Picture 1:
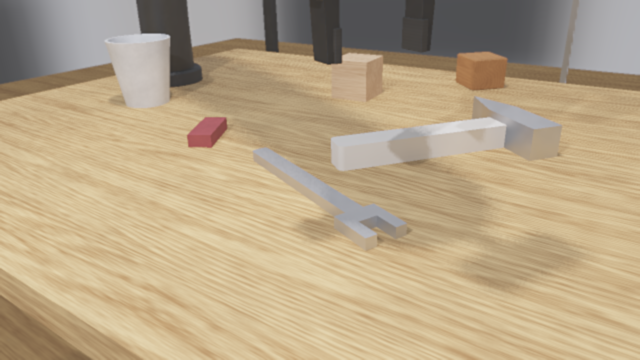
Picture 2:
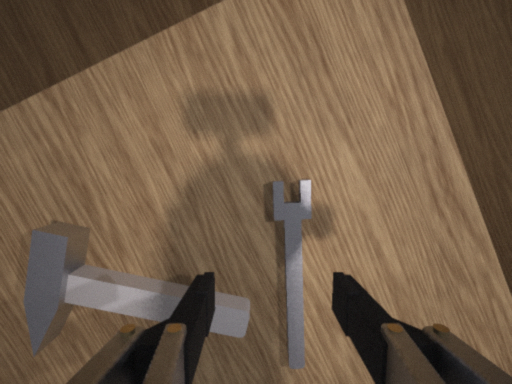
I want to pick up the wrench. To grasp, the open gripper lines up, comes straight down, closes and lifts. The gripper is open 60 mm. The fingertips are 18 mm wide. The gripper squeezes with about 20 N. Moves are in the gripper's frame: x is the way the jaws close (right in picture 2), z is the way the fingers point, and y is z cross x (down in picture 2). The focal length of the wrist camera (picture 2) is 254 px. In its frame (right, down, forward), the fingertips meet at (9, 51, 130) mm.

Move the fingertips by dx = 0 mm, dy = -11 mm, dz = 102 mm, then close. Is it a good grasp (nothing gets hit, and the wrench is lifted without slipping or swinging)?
No.
